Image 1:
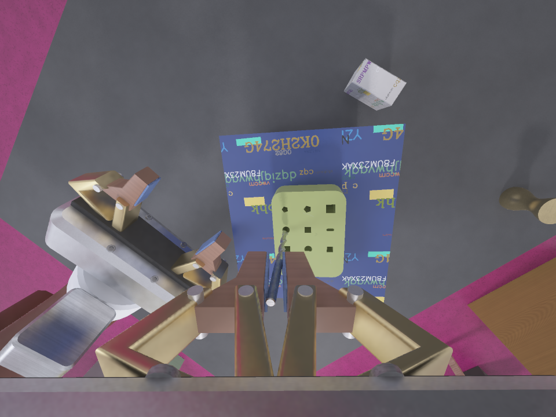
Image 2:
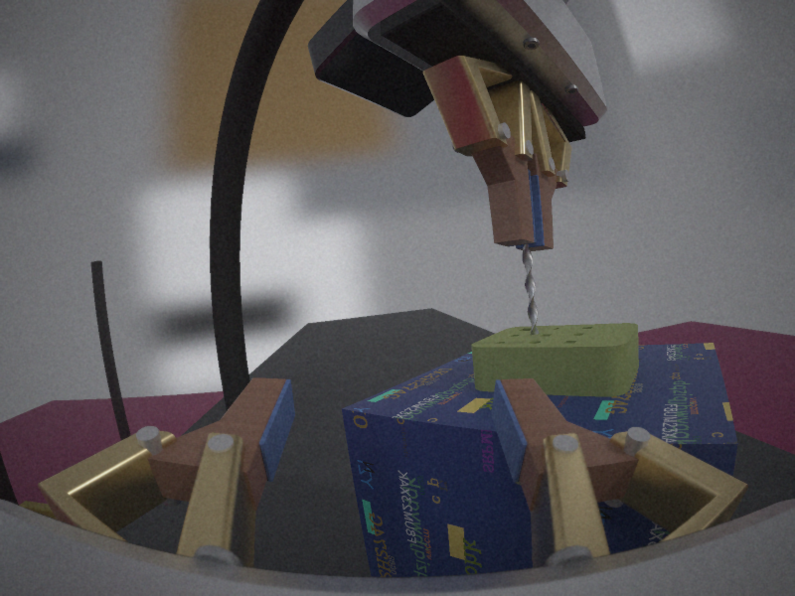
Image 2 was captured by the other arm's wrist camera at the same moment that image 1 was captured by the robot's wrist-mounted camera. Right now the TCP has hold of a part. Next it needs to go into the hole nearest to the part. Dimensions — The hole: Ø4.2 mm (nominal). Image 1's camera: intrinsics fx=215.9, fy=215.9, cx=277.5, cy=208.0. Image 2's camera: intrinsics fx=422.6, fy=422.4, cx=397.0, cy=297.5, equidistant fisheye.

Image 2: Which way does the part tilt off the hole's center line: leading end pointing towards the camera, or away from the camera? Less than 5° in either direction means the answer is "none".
none
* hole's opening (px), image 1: (286, 229)
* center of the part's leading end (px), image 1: (285, 232)
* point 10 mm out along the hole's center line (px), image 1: (284, 238)
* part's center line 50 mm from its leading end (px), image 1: (271, 295)
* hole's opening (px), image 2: (534, 342)
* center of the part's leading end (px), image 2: (534, 334)
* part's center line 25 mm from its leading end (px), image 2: (527, 256)
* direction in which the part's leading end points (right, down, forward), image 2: [0.12, 0.99, 0.05]
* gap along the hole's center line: 3 mm
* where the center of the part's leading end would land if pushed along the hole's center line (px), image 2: (535, 342)
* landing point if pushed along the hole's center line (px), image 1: (286, 230)
